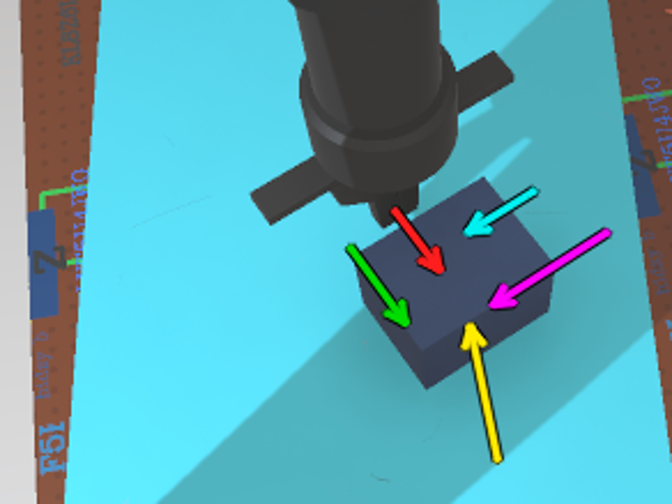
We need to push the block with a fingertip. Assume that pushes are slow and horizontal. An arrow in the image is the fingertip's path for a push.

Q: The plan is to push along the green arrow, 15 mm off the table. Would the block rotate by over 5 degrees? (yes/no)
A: yes
